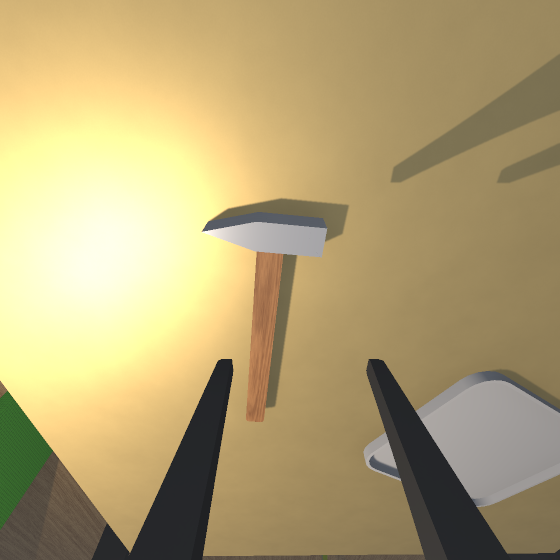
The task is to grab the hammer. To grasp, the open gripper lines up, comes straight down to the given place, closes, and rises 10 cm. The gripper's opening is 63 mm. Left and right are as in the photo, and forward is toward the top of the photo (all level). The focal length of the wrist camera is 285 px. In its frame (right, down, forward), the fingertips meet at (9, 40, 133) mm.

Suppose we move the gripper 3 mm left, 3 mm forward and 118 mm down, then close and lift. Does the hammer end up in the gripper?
Yes

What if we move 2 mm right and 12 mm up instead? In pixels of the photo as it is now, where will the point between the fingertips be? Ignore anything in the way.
(307, 384)

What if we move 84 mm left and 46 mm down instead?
(156, 307)

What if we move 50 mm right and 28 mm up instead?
(434, 420)

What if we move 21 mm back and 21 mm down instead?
(296, 363)

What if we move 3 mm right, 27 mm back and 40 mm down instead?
(298, 345)

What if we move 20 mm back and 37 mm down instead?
(295, 341)

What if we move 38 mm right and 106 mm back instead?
(352, 478)

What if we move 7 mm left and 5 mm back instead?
(285, 372)
